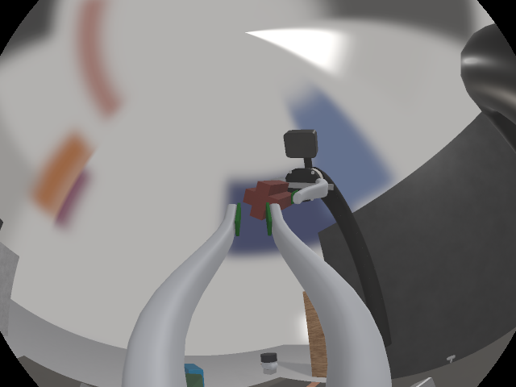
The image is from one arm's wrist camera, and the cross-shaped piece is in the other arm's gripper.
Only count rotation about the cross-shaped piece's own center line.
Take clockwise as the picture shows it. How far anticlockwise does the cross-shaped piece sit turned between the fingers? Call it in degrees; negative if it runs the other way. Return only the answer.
-14

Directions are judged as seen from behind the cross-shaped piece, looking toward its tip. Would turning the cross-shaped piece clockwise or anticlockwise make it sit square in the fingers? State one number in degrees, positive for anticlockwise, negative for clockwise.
-14
